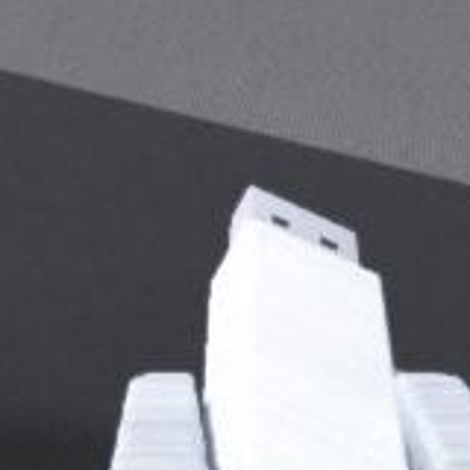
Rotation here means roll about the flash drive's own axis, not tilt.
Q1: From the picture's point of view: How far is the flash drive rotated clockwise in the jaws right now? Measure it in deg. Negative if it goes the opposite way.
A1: 24
